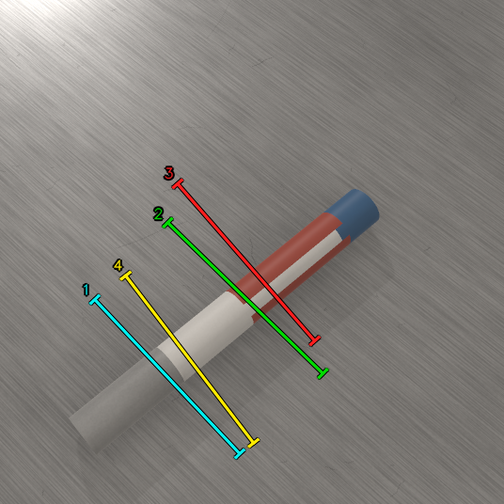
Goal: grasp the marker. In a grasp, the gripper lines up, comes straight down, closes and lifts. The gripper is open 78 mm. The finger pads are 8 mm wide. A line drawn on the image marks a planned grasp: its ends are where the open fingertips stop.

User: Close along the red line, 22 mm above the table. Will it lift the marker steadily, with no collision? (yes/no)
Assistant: no
